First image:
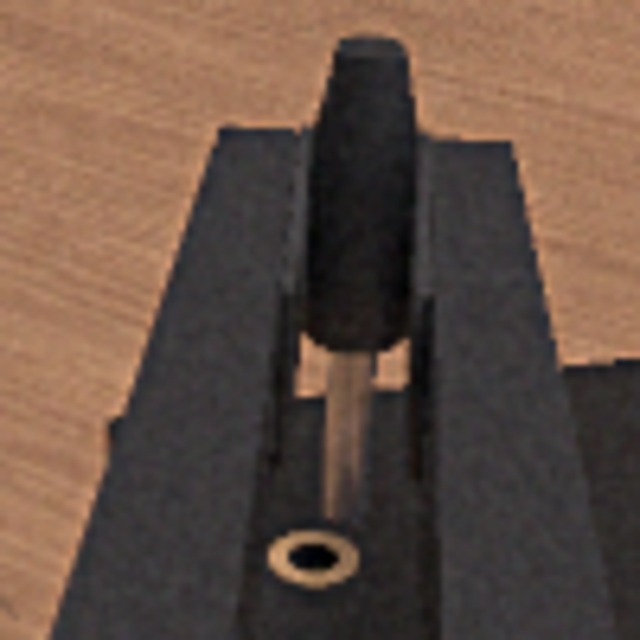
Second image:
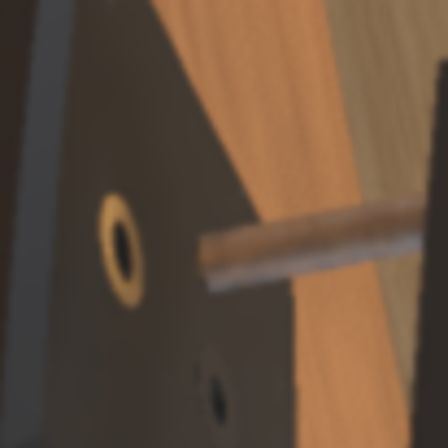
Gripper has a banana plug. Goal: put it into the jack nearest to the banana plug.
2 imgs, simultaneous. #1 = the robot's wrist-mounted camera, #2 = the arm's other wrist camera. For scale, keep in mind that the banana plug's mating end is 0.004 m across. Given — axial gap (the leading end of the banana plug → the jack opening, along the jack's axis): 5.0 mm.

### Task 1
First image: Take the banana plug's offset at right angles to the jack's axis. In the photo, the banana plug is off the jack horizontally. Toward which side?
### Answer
The right side

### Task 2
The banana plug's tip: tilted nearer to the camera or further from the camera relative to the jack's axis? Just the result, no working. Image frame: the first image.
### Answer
Nearer

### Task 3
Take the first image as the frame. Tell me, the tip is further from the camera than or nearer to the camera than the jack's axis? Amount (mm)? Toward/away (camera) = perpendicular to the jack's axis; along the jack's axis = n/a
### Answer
0 mm
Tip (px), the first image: (343, 514)
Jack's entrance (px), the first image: (313, 558)
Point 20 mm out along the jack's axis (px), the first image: (323, 364)
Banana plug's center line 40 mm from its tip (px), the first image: (369, 81)
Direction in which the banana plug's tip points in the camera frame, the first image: [-0.06, 0.96, 0.26]
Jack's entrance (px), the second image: (121, 250)
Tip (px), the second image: (200, 265)
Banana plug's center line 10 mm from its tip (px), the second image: (339, 237)
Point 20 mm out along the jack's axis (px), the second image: (401, 198)
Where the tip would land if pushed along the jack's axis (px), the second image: (132, 278)
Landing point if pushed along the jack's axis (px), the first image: (340, 560)
